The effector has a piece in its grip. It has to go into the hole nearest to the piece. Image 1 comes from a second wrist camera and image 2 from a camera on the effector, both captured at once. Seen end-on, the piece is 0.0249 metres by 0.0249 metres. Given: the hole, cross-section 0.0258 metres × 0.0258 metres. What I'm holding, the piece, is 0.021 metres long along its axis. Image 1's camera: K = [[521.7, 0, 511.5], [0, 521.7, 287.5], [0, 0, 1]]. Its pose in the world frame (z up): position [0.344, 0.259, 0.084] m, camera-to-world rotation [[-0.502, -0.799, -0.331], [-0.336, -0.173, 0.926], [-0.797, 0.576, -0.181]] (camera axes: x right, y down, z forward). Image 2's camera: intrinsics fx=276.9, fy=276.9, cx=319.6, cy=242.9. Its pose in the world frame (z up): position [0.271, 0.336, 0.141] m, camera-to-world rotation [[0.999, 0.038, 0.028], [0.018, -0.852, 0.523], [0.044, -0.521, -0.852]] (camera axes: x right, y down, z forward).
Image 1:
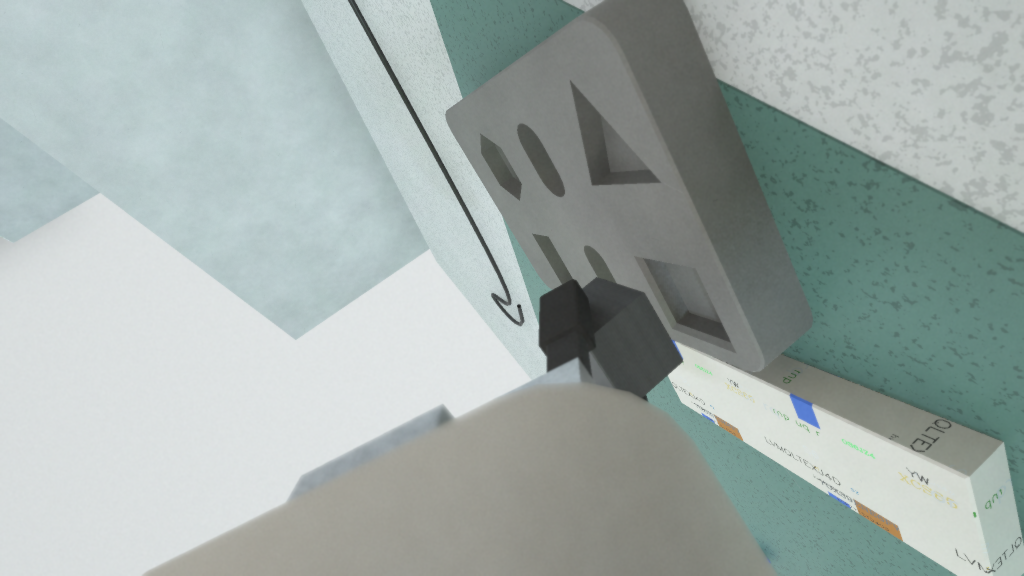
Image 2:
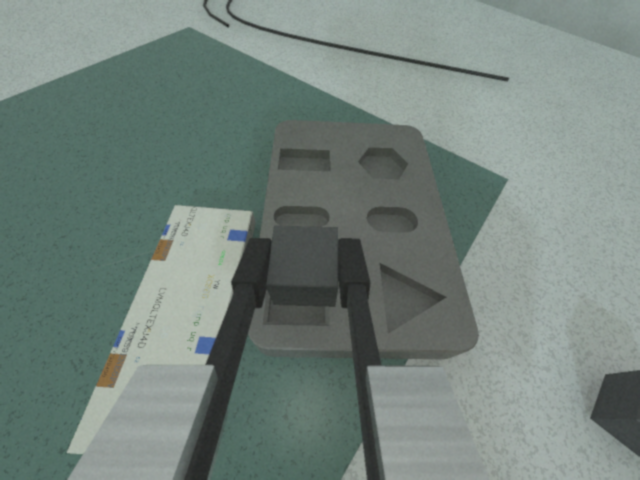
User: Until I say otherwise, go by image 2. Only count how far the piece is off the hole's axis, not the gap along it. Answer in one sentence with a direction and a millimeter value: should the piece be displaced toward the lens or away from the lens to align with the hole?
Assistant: It should be displaced 1.8 mm toward the lens.
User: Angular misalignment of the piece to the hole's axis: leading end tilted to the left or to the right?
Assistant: Right
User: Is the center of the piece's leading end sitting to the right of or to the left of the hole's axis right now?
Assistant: Right
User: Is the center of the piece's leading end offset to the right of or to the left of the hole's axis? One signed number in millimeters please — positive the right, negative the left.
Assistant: 4.0
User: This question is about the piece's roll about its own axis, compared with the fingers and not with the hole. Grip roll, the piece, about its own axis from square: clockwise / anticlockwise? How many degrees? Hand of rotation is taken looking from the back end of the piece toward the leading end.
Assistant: Clockwise, 2 deg
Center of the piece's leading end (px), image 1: x=638, y=316
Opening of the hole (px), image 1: x=682, y=302
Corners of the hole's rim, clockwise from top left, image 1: x=639, y=261, x=693, y=272, x=730, y=347, x=673, y=326
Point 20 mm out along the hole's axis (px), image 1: x=630, y=342
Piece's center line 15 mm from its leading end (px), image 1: x=600, y=349
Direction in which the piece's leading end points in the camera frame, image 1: [0.77, -0.61, 0.17]
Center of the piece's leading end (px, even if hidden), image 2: x=306, y=277
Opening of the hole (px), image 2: x=297, y=293
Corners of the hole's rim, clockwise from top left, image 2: x=272, y=267, x=325, y=269, x=325, y=322, x=266, y=321
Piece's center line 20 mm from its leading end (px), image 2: x=304, y=255
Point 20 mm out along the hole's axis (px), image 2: x=296, y=275
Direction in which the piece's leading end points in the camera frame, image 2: [0.00, 0.52, 0.85]
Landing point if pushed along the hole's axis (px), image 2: x=306, y=289
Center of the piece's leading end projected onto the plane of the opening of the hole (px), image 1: x=672, y=290
